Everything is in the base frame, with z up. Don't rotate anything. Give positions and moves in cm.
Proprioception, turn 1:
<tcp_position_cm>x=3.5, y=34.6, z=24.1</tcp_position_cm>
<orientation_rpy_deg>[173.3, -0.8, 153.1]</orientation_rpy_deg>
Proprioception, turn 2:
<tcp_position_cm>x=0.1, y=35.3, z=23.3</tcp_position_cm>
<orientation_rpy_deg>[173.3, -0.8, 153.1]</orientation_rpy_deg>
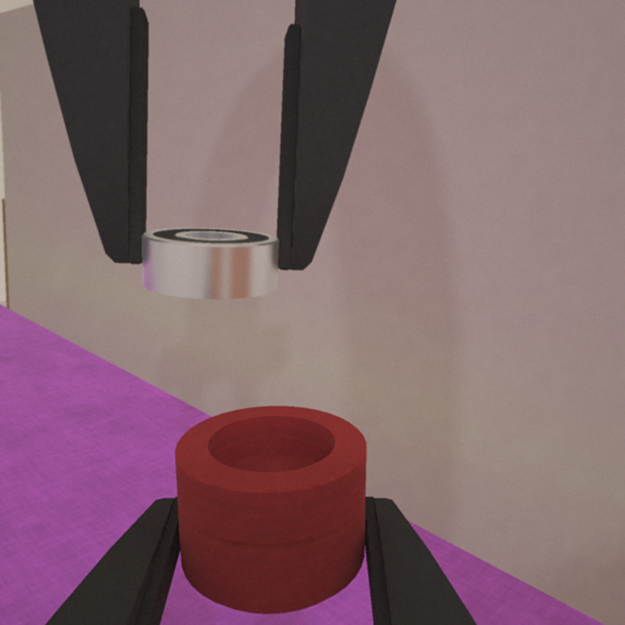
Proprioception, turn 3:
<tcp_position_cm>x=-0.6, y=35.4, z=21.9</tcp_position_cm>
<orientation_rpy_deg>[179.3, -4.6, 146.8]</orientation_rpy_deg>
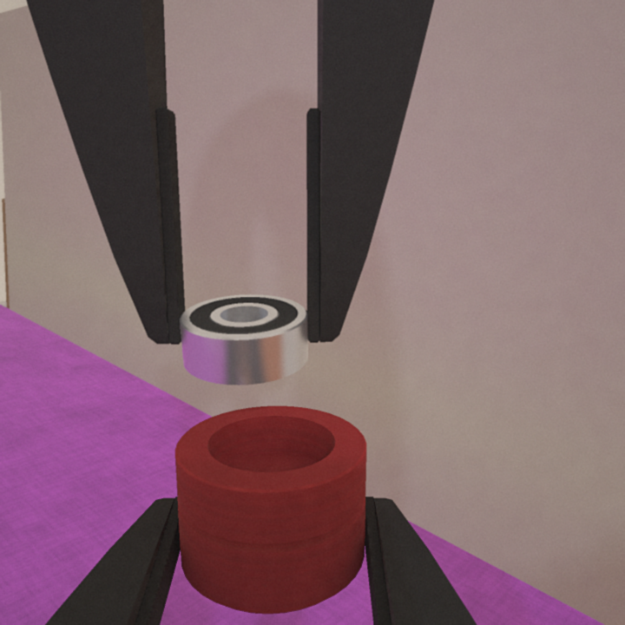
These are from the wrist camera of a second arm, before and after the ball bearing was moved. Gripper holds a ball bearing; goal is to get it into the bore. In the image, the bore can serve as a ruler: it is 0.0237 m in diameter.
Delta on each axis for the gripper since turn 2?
x=-0.7, y=0.1, z=-1.4
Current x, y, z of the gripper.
x=-0.6, y=35.4, z=21.9
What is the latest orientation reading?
[179.3, -4.6, 146.8]
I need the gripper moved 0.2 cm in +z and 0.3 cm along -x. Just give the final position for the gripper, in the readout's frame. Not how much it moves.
x=-0.9, y=35.4, z=22.1
